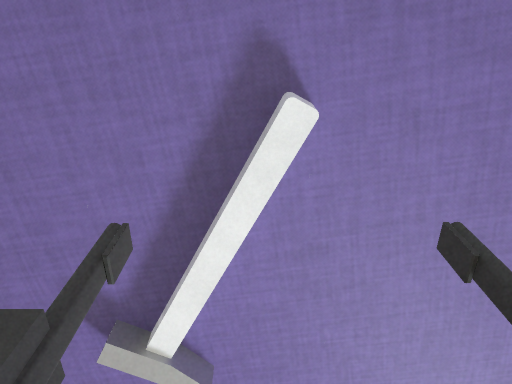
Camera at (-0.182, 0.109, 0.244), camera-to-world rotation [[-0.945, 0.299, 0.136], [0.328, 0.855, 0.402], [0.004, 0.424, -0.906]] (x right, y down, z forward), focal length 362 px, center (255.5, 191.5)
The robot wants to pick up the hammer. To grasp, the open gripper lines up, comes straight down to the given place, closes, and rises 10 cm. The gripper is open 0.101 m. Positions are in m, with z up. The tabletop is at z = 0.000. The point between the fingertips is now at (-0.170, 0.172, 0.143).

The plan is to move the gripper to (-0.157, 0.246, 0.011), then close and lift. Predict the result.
A finger hits the hammer on the way in.
